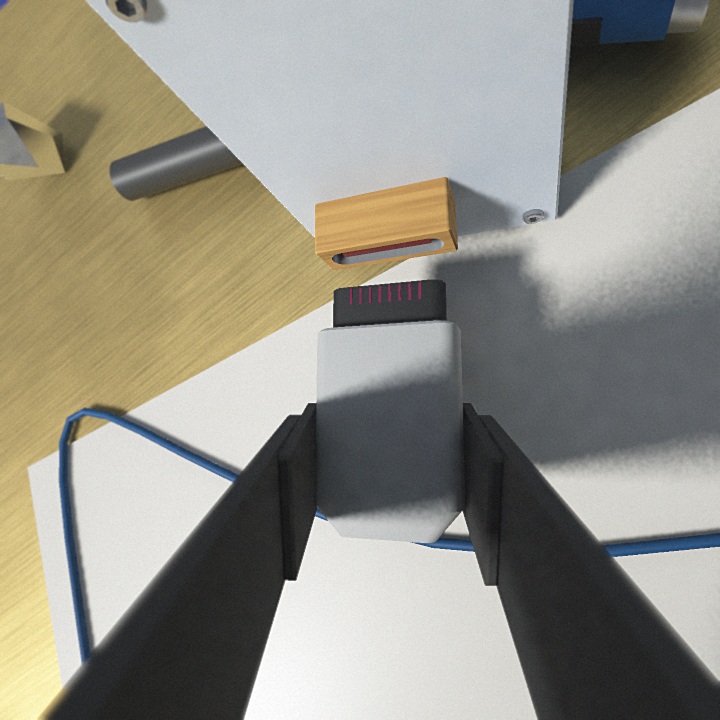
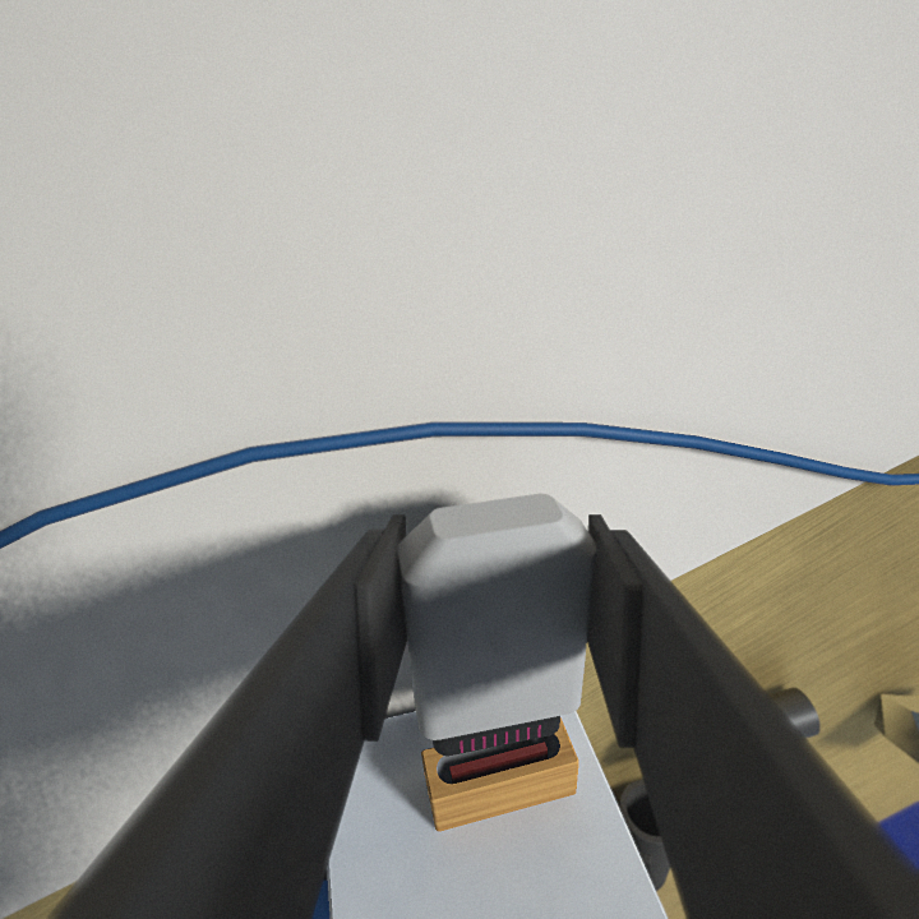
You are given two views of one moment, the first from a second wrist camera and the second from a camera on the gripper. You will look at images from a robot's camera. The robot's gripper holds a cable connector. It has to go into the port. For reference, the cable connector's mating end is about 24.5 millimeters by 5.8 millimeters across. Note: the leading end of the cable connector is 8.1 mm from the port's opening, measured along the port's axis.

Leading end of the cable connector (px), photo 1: (388, 287)
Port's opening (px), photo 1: (386, 252)
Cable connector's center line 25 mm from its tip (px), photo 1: (388, 404)
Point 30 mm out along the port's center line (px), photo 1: (389, 388)
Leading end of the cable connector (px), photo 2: (496, 732)
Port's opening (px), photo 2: (499, 756)
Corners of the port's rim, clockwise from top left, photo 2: (434, 757), (552, 726), (564, 755), (441, 787)
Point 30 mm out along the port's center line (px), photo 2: (494, 659)
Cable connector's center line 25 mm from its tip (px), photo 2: (496, 640)
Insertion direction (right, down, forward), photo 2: [0.07, 0.81, 0.58]
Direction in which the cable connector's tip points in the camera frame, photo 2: [0.04, 0.85, 0.53]
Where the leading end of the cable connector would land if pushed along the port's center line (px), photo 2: (497, 756)
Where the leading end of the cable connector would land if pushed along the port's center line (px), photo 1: (387, 252)
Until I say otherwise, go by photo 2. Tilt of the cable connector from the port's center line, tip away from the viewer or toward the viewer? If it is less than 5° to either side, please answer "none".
none
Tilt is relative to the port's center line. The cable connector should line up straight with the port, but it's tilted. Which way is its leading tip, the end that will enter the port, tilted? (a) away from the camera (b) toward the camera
b
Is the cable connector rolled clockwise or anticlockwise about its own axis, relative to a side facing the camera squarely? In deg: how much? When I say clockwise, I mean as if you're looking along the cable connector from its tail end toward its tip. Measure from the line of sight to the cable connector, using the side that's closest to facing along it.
Anticlockwise, 14°
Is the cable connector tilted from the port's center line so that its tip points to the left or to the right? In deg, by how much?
Left, 1°
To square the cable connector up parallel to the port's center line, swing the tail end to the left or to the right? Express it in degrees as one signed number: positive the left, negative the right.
1
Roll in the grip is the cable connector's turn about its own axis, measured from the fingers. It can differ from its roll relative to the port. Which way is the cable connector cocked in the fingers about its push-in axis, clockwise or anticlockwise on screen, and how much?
anticlockwise, 14°
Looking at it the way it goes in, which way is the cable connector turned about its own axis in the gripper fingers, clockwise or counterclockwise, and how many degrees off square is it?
14° counterclockwise
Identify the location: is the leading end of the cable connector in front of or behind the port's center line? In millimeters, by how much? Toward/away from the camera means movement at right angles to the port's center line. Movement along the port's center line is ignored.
0.0 mm
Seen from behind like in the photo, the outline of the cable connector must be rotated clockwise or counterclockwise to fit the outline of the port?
counterclockwise
